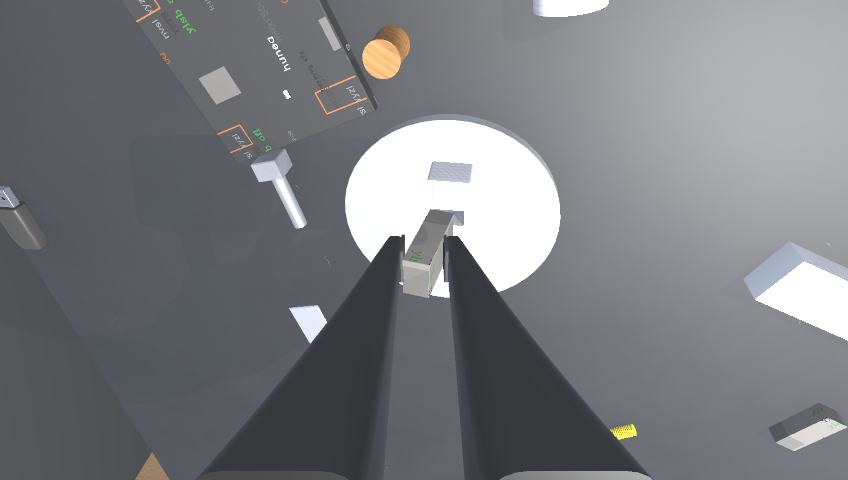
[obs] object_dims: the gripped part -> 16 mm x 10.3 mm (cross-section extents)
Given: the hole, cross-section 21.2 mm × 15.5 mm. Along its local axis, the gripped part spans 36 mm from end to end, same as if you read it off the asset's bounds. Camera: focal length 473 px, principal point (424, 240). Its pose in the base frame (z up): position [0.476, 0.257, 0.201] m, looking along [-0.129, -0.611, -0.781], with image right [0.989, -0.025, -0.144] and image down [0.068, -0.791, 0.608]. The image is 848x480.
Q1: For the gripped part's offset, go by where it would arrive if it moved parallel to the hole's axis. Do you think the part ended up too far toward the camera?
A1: No
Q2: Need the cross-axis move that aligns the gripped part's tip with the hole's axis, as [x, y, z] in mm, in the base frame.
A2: [1.1, 1.2, 0.0]
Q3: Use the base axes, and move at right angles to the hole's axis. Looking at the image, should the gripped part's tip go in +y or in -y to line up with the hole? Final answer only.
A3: +y
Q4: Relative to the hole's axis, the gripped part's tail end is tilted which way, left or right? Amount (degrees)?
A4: left, 9°
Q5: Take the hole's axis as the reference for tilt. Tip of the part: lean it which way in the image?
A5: Left
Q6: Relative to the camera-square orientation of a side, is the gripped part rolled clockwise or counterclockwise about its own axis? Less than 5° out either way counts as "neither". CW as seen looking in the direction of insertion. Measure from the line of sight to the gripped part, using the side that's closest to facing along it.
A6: counterclockwise
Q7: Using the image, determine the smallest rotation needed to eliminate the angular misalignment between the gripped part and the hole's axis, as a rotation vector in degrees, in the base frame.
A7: [2, 9, 0]
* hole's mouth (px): (447, 205)
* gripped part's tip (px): (441, 226)
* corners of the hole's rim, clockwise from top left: (430, 184), (466, 186), (463, 226), (430, 223)
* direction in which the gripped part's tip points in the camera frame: [0.29, -0.56, 0.77]
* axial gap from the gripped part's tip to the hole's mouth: 15 mm
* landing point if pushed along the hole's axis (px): (445, 207)
